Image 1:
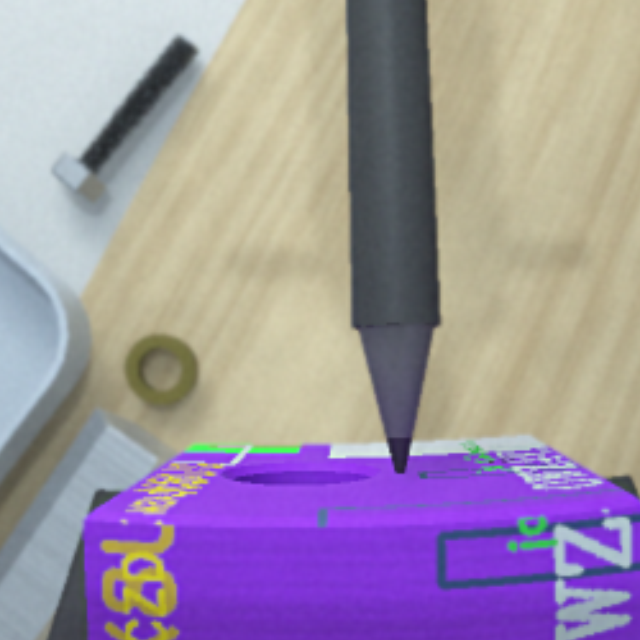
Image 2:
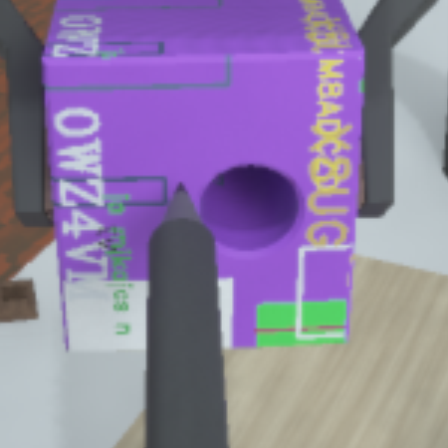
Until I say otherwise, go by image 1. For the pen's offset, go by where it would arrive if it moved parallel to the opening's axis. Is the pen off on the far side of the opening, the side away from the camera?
No
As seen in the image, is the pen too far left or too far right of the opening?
Too far right
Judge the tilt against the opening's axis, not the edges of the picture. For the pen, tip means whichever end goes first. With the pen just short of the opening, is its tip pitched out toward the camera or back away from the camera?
Out toward the camera
